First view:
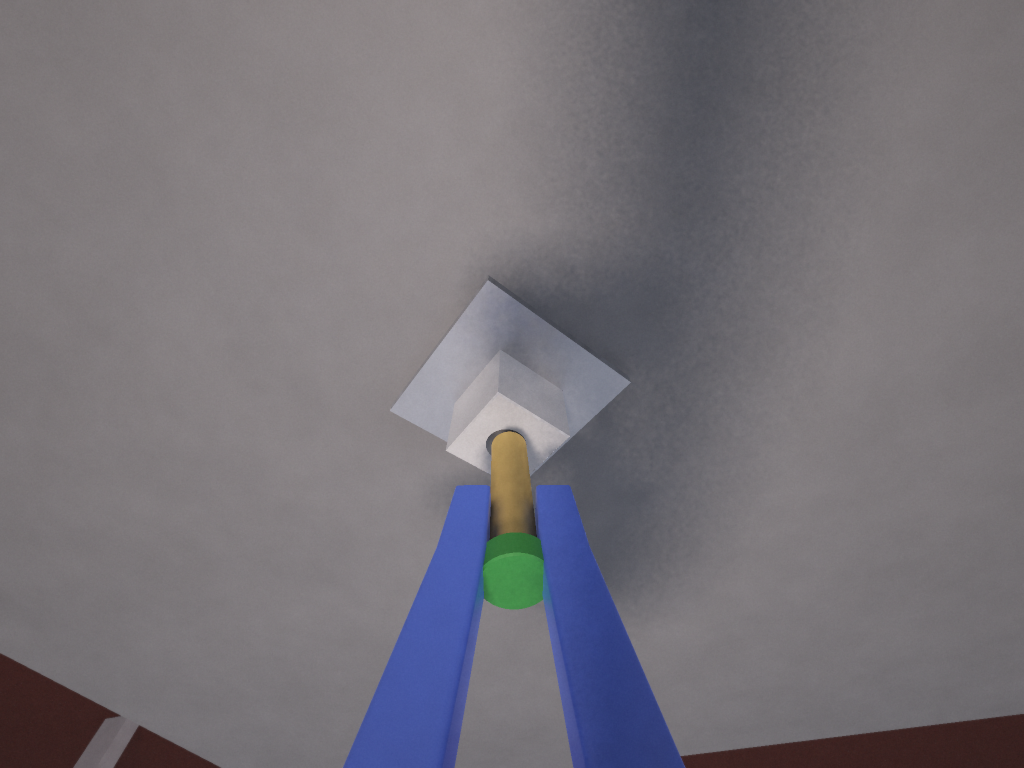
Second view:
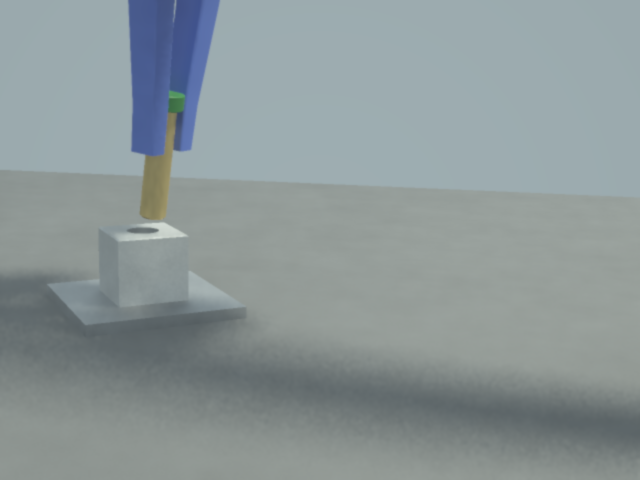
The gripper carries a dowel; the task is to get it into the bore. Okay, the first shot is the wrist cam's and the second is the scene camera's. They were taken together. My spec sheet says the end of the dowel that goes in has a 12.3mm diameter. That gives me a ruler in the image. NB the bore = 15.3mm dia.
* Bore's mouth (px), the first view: [506, 445]
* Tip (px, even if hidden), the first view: [508, 445]
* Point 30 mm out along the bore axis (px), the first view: [504, 507]
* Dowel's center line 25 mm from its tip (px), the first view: [511, 490]
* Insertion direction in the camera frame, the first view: [-0.01, -0.54, 0.84]
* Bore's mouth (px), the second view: [142, 230]
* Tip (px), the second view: [152, 216]
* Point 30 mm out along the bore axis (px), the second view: [142, 167]
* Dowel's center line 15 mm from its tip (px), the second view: [155, 186]
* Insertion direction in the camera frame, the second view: [-0.03, 0.98, 0.20]
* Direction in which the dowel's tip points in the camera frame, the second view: [-0.15, 0.94, 0.29]
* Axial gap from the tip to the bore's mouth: 7.4 mm
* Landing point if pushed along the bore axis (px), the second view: [152, 232]
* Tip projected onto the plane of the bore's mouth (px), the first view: [509, 431]
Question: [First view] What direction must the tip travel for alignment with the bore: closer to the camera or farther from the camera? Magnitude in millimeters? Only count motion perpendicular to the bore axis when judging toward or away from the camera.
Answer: 6.4 mm farther
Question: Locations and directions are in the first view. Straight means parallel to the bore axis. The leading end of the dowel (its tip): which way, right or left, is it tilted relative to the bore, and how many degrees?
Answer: Left, 1.7°
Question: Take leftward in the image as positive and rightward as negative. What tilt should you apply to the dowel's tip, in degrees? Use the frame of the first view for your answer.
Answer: -1.7°
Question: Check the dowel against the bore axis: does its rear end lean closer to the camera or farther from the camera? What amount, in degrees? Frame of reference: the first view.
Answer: 8.8° closer
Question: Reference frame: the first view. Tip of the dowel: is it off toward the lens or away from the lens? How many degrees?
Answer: Away from the lens, 8.8°
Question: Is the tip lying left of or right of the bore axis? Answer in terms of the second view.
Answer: Right
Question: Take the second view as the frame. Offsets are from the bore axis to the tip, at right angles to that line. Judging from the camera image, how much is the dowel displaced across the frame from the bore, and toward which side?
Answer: 4.6 mm toward the right
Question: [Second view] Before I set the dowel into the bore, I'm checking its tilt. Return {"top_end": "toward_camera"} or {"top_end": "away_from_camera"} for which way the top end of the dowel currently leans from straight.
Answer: {"top_end": "toward_camera"}
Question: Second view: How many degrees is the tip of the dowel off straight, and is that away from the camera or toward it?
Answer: 6.6°, away from the camera
